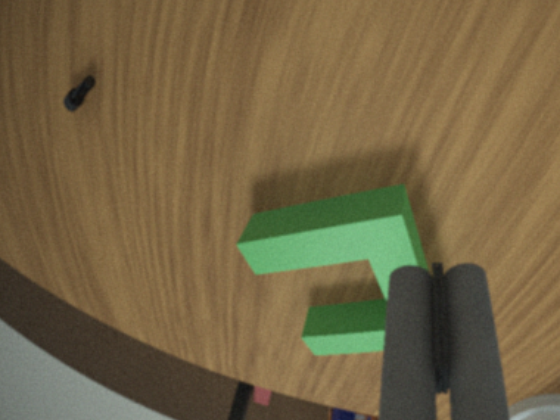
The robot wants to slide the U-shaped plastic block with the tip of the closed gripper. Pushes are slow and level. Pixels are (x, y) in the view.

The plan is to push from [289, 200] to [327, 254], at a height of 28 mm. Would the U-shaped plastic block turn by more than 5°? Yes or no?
No
